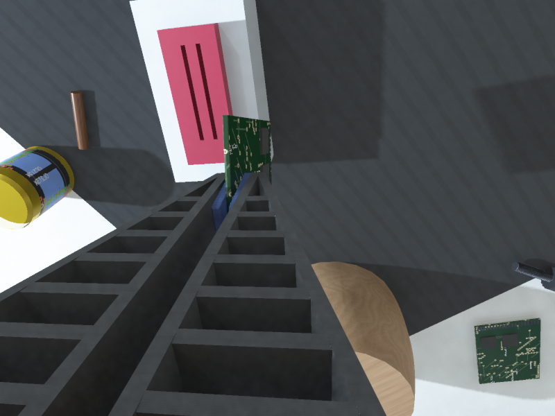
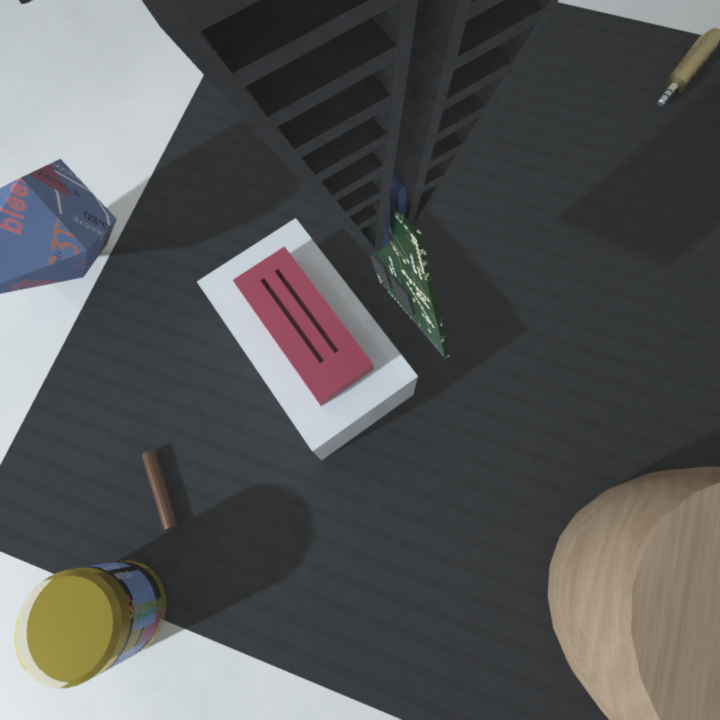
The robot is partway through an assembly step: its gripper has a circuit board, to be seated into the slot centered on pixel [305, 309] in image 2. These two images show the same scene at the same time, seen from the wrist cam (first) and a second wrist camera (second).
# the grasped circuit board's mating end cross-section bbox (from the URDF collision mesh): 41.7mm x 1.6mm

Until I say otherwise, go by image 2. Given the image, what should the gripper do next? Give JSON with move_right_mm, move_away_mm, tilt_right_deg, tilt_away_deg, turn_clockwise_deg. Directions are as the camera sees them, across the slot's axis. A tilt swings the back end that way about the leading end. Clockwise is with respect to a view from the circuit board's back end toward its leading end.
{"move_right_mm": -38.5, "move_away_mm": 14.6, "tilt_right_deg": 10, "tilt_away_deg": -14, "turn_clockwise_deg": -3}

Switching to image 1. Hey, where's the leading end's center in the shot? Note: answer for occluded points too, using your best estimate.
(269, 170)

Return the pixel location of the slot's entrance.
(207, 94)

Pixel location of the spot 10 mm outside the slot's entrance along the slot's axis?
(200, 99)

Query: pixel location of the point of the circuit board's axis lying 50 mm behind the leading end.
(238, 185)

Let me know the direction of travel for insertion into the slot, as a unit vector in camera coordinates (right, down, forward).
[0.11, -0.48, 0.87]

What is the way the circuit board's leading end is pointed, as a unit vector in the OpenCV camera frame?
[0.17, -0.19, 0.97]

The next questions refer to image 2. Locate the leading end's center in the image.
(412, 317)

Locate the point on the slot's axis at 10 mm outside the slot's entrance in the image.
(302, 300)

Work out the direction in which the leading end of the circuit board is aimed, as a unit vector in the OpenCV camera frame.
[0.25, 0.48, 0.84]

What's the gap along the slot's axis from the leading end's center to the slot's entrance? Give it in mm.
17 mm

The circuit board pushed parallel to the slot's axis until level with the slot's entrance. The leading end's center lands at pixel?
(410, 332)

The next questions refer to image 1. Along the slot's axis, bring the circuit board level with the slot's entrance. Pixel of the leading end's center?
(274, 156)
